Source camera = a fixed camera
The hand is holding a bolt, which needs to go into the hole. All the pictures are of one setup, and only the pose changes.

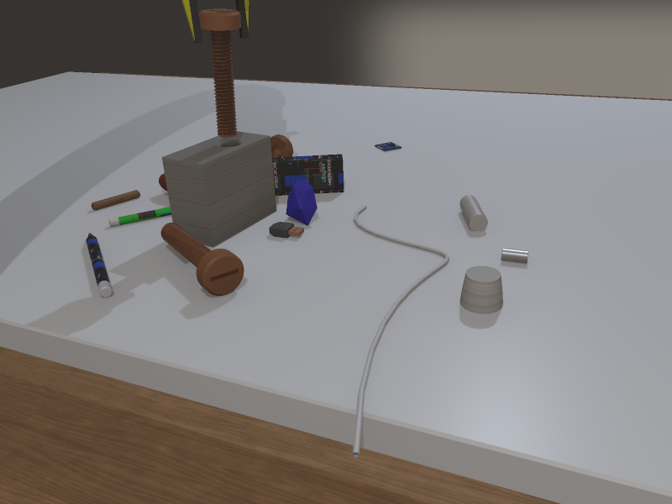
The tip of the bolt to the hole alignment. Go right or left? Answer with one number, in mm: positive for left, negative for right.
-1.6

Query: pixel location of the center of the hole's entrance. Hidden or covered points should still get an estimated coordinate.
[229, 143]

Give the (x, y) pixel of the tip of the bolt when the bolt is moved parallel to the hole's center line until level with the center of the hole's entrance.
[228, 144]

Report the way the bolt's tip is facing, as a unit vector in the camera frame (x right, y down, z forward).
[-0.02, 0.89, 0.46]

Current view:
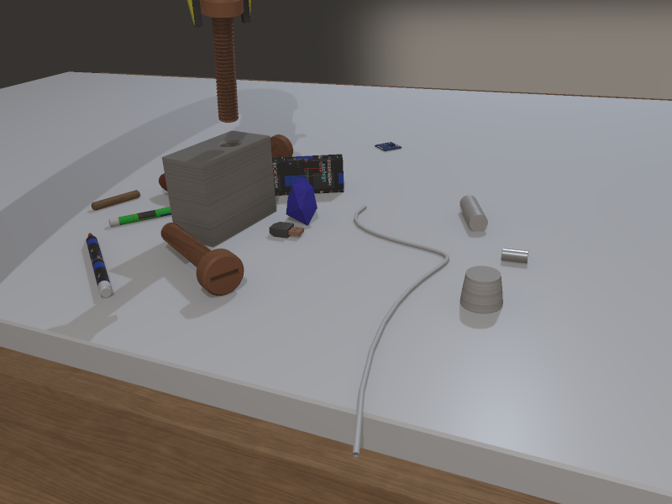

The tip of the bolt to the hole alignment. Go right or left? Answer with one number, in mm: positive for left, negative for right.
1.5

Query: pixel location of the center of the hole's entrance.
[229, 143]

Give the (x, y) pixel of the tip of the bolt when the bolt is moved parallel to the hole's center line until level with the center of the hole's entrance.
[231, 145]

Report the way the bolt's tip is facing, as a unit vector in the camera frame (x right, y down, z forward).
[-0.04, 0.81, 0.58]

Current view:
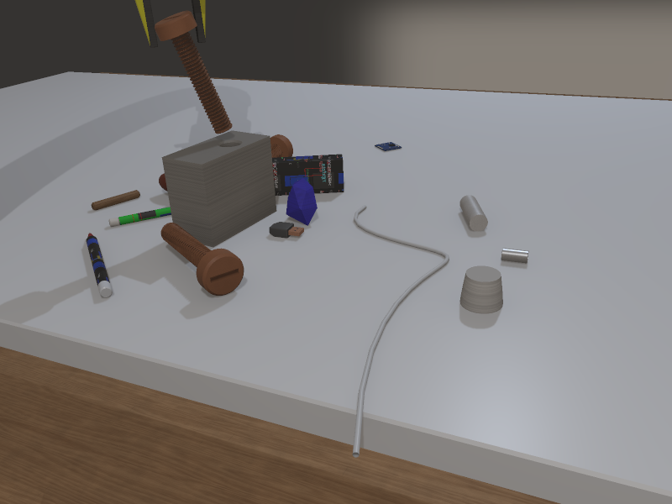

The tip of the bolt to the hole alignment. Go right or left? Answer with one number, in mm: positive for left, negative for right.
-4.3

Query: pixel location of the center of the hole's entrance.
[229, 143]

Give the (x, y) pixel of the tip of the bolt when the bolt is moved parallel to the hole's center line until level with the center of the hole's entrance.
[225, 139]

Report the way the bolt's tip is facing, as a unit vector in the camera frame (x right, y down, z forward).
[0.33, 0.80, 0.50]

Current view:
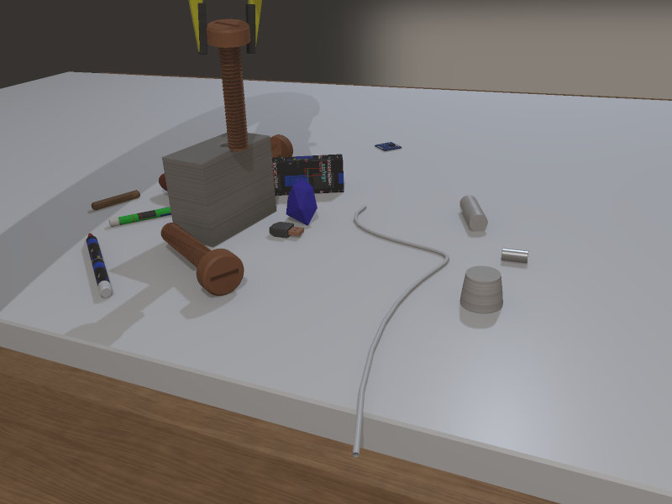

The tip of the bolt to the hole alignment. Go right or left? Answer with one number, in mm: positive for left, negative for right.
8.0

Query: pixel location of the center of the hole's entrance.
[229, 143]

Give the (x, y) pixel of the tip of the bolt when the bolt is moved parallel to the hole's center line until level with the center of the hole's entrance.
[238, 150]

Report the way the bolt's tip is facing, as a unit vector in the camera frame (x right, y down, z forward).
[0.00, 0.82, 0.57]

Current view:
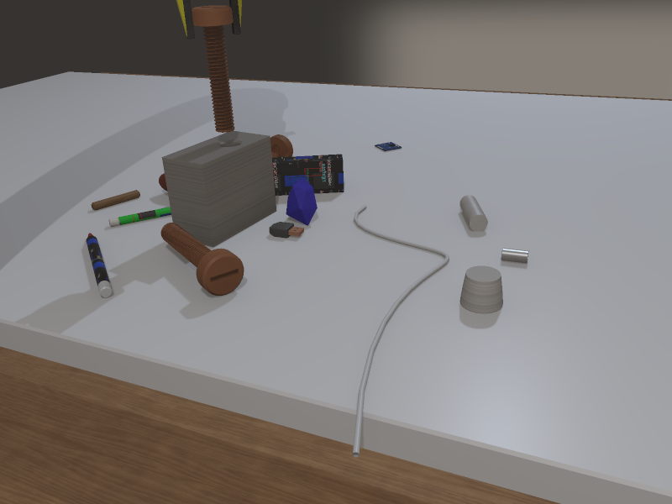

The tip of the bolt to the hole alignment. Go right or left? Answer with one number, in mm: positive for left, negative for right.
-3.1

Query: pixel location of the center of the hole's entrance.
[229, 143]

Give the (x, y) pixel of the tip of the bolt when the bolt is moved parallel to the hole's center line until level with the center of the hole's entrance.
[226, 141]

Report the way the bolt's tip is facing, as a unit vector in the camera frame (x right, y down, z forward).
[0.03, 0.89, 0.45]

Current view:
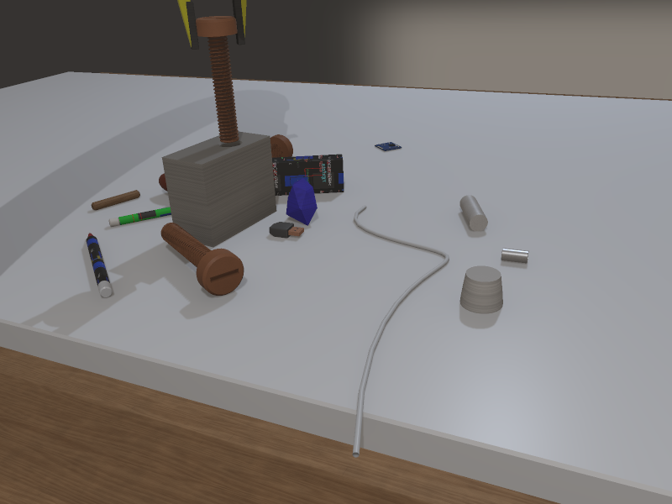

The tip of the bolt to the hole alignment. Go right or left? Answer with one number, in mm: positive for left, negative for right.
0.0

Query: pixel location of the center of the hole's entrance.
[229, 143]

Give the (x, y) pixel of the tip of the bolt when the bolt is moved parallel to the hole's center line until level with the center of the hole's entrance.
[229, 143]

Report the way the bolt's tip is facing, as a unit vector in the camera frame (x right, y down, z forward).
[0.04, 0.90, 0.44]

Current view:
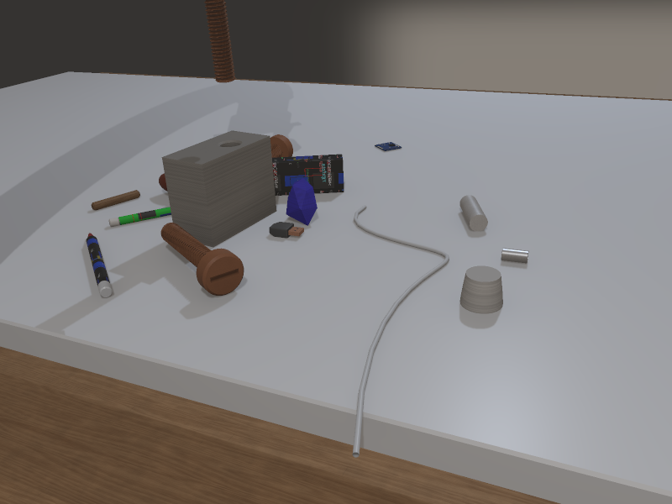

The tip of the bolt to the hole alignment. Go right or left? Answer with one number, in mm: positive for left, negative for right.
2.9

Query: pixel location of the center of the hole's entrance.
[229, 143]

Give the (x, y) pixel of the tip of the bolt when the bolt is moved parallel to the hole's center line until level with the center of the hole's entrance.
[232, 142]

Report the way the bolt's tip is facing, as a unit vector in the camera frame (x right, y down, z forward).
[0.04, 0.85, 0.52]

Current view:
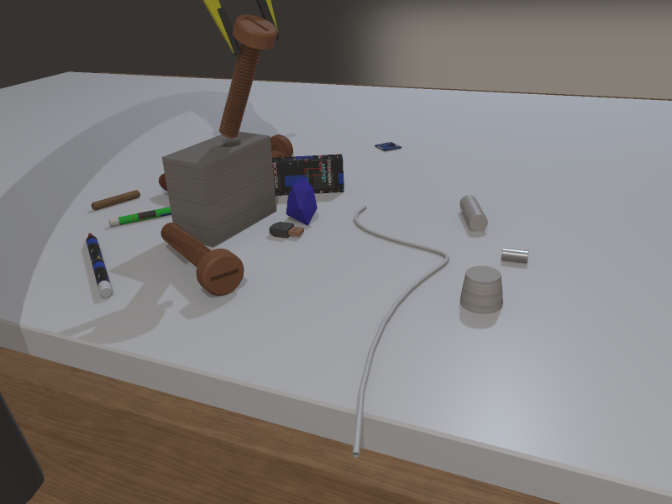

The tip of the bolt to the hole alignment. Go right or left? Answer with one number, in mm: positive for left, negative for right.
-0.2

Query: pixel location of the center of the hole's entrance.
[229, 143]

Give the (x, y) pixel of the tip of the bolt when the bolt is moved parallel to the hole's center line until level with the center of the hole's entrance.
[229, 143]

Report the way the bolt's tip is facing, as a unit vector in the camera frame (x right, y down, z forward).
[-0.32, 0.71, 0.62]
